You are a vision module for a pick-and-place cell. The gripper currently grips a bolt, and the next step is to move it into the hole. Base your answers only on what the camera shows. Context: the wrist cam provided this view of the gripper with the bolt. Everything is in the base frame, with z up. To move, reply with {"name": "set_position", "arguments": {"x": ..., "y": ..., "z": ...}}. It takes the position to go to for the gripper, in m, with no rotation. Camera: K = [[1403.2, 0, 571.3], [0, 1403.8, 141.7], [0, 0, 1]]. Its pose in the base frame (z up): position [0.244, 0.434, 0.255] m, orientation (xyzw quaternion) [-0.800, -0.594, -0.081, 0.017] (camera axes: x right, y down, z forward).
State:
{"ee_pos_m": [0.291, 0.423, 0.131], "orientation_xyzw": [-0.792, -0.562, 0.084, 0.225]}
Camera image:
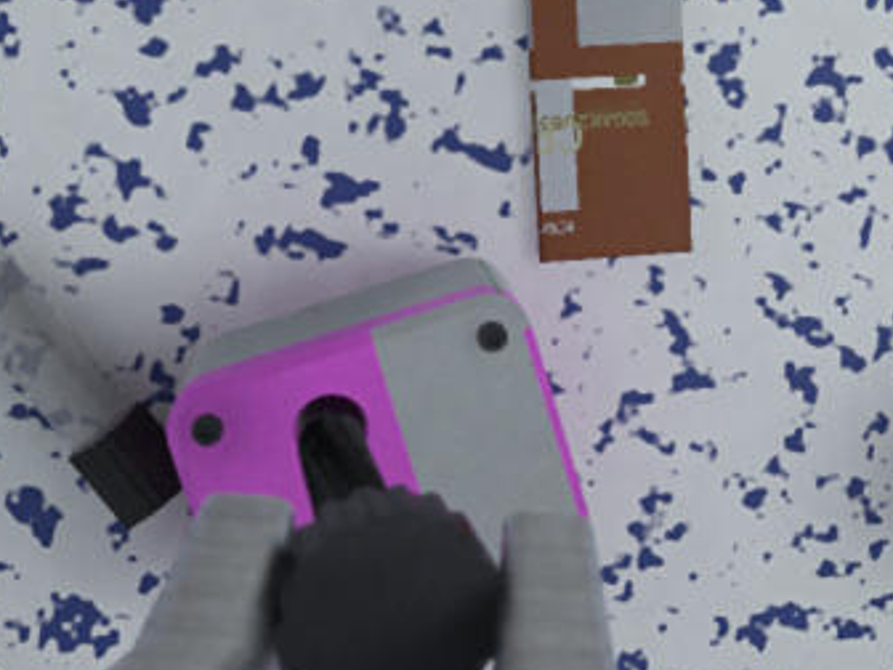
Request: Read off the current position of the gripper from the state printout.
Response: [0.291, 0.423, 0.131]
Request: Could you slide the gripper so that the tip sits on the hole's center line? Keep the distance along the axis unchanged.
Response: {"name": "set_position", "arguments": {"x": 0.294, "y": 0.422, "z": 0.131}}
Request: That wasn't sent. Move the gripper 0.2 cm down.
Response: {"name": "set_position", "arguments": {"x": 0.291, "y": 0.423, "z": 0.129}}
